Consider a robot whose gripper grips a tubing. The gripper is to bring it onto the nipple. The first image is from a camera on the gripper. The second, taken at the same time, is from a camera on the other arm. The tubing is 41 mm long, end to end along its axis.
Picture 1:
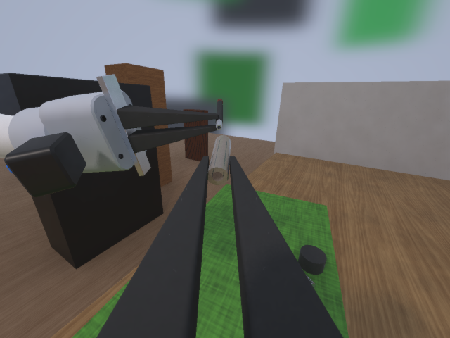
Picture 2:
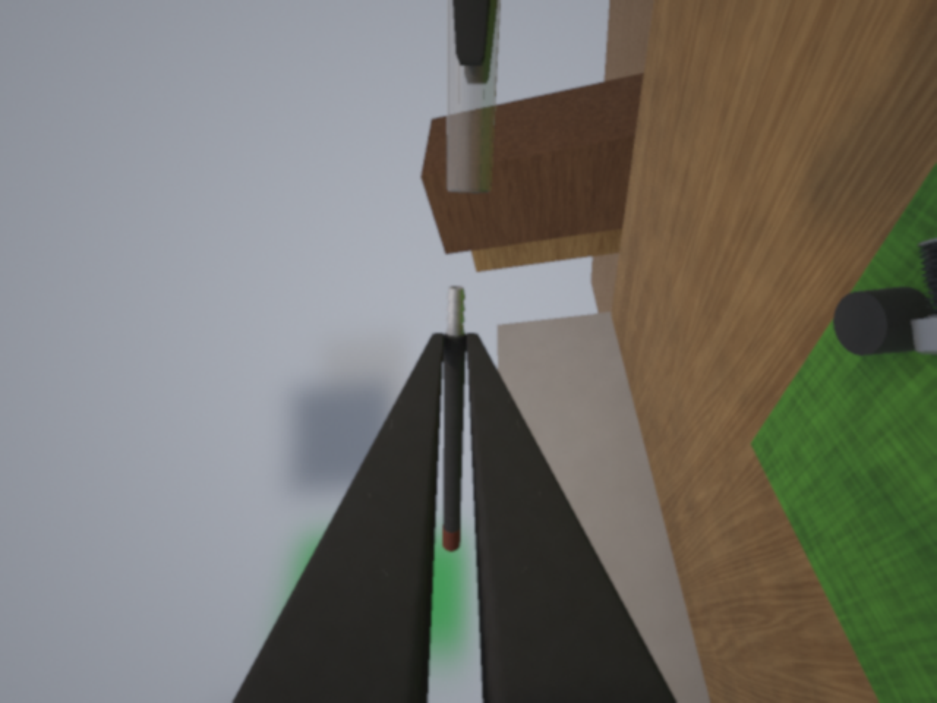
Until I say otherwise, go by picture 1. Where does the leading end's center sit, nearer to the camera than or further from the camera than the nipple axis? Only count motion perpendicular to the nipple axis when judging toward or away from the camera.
further
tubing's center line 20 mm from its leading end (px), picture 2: (471, 94)
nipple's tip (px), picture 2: (456, 287)

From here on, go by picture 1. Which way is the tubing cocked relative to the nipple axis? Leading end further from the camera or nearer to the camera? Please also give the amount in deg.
nearer, 0.3°
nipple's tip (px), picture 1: (219, 127)

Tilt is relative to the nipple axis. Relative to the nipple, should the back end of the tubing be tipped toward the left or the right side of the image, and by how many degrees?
Toward the right side, 4.1 degrees

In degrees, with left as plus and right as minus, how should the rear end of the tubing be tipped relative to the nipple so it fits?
-4.1°
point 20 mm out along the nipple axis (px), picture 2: (457, 207)
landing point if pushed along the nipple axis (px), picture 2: (466, 285)
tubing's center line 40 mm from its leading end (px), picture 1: (217, 174)
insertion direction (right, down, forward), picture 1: [-0.01, -0.53, 0.85]
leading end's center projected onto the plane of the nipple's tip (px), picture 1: (222, 130)
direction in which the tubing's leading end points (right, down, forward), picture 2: [-0.03, 0.89, 0.46]
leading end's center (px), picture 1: (223, 142)
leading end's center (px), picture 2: (469, 190)
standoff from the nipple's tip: 23.7 mm
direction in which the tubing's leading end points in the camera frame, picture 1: [0.06, -0.53, 0.85]
